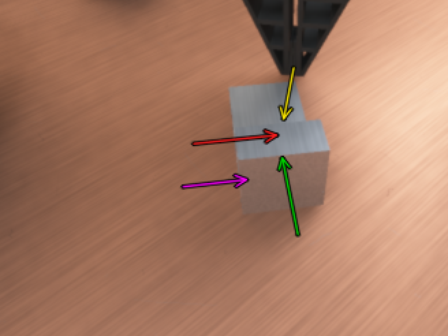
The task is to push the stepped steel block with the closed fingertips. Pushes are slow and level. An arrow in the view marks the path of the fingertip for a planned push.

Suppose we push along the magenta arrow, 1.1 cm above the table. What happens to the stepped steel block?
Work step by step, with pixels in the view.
The push goes from (182, 186) to (246, 179).
In the view, it goes mostly right.
The center of mass is at (275, 147).
The push's line passes below the center of mass.
Pushing right, below the center of mass, turns it counterclockwise.
Answer: It slides, and turns counterclockwise by about 20° (seen from above).
